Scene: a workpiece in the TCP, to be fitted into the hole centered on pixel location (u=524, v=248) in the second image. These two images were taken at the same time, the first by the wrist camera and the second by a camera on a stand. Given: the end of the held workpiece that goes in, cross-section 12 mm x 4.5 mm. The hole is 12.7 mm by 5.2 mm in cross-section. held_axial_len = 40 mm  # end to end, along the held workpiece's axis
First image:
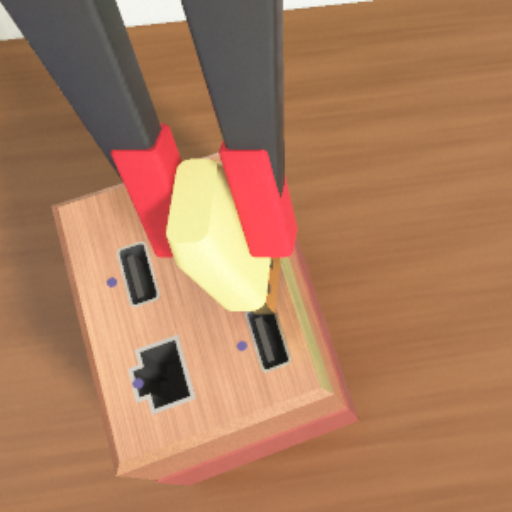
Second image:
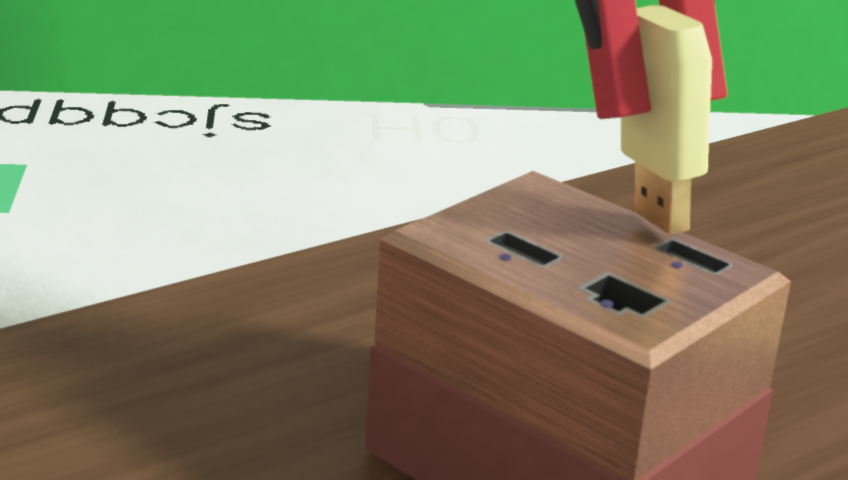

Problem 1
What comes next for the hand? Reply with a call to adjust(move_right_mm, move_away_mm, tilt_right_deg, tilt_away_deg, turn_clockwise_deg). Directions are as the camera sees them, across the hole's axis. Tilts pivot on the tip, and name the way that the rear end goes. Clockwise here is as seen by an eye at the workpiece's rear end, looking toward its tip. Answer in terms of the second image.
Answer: adjust(-24.3, -13.5, 6, 0, -21)
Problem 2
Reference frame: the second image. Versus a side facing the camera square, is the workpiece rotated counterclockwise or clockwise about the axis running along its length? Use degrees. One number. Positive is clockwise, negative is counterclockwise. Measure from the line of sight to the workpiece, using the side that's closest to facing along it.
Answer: -35
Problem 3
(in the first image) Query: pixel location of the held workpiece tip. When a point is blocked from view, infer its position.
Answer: (267, 286)
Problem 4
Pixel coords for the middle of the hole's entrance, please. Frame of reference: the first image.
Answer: (138, 273)
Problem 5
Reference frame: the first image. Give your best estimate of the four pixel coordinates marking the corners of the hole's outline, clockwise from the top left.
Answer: (118, 251), (143, 242), (158, 297), (133, 305)
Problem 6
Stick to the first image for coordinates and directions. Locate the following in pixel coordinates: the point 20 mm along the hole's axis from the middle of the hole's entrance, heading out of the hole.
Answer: (97, 241)
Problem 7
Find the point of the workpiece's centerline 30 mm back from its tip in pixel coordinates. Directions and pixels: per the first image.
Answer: (214, 225)
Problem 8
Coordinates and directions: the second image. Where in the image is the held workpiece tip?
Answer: (661, 221)
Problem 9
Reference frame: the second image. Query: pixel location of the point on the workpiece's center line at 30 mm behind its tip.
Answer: (665, 69)
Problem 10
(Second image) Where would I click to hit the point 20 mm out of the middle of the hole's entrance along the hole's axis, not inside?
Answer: (534, 148)
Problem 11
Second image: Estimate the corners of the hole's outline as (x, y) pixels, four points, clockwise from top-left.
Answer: (488, 241), (506, 232), (560, 256), (542, 266)
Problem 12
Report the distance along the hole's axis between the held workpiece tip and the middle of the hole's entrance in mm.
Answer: 2.4 mm
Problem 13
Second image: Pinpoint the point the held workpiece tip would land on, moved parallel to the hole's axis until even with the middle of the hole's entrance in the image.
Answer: (660, 232)
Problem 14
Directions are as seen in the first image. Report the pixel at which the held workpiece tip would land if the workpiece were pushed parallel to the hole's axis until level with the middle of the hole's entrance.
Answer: (270, 289)
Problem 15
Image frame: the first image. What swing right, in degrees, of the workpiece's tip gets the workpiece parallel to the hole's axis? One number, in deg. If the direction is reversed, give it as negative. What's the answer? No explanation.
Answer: -5
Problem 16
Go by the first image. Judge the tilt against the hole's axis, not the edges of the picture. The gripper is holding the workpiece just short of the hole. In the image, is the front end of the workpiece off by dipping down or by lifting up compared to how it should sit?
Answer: down
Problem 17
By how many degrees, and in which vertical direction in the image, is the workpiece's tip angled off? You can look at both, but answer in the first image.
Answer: 4° down
